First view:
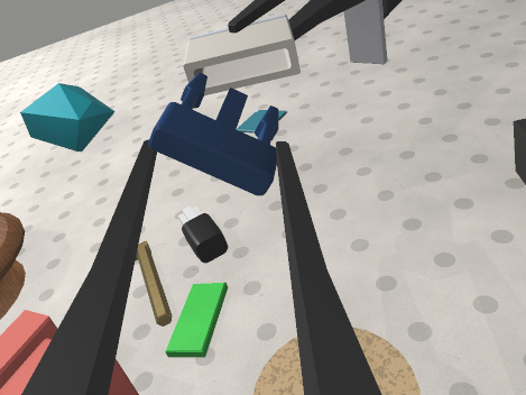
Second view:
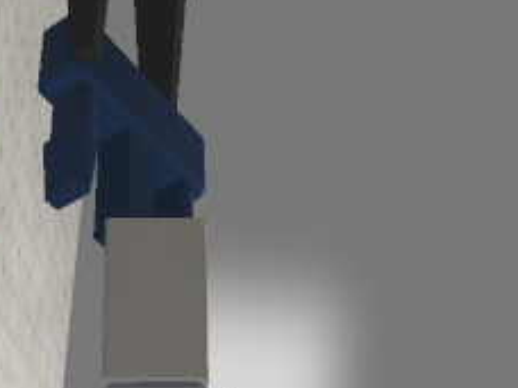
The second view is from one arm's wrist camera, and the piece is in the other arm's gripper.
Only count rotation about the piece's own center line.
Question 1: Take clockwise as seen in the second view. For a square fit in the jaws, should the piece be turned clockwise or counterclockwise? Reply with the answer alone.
Clockwise
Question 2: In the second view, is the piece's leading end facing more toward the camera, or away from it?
Toward
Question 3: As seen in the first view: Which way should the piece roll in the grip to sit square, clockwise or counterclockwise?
Counterclockwise
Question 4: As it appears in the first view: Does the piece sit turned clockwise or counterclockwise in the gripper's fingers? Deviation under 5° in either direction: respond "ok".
Clockwise
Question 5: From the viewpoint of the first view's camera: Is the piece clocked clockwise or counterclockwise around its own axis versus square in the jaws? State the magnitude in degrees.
Clockwise, 21°
